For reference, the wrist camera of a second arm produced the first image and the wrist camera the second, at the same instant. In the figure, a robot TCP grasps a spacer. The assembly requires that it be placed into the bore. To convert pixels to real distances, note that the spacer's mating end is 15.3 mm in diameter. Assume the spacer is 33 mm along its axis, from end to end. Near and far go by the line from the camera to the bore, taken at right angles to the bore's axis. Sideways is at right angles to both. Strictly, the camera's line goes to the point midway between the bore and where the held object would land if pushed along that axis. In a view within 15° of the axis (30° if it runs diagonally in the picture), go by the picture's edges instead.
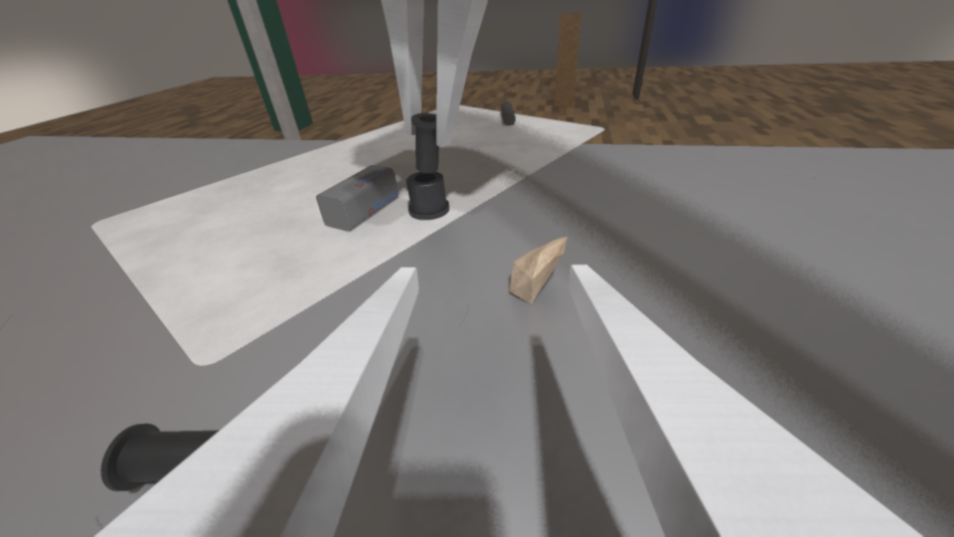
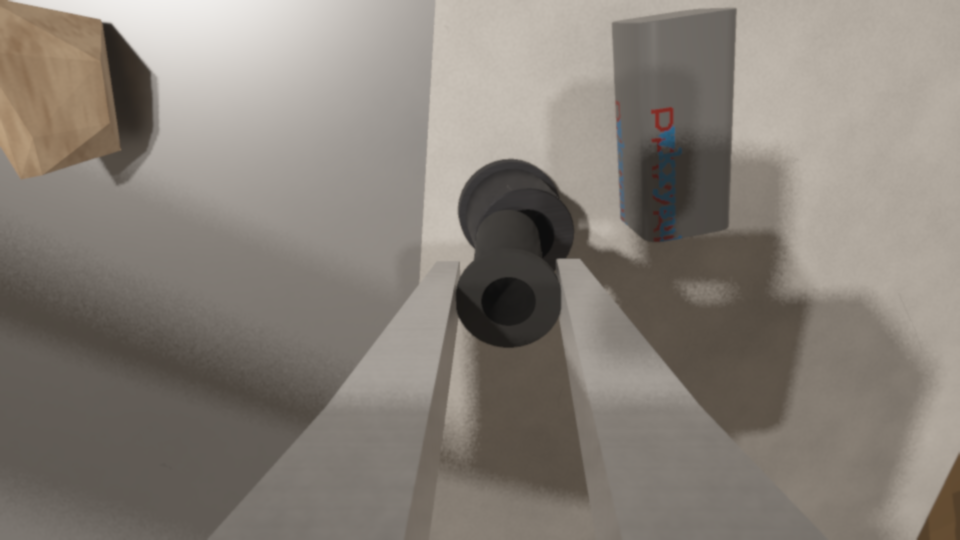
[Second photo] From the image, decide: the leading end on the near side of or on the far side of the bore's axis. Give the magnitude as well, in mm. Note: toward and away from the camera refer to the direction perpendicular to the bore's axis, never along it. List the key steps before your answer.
The second photo: leading end at (507, 239), bore at (525, 237)
The first photo: leading end at (427, 167), bore at (424, 177)
Let g be the gap along the axis, d the offset away from the second photo's camera, and s the offset to the right in the second photo
s ≈ -4.2 mm
In the second photo it looks -1.9 mm out along the axis: 0.4 g + 0.92 d + 0.03 s = -1.9
In the first photo it looks 6.5 mm out along the axis: 0.93 g + 0.37 d + 0.1 s = 6.5
Solving: g = 9.9 mm, d = -6.2 mm
Answer: Near side, 6.2 mm
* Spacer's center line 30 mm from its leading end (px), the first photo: (427, 123)
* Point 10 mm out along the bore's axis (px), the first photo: (422, 164)
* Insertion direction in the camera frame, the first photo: [0.05, 0.80, 0.59]
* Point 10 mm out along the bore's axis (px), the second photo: (534, 251)
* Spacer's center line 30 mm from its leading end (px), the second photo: (508, 295)
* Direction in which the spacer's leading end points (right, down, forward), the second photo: [0.03, -0.40, 0.92]
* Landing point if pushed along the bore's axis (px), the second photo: (500, 226)
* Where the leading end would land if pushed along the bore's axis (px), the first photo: (428, 181)
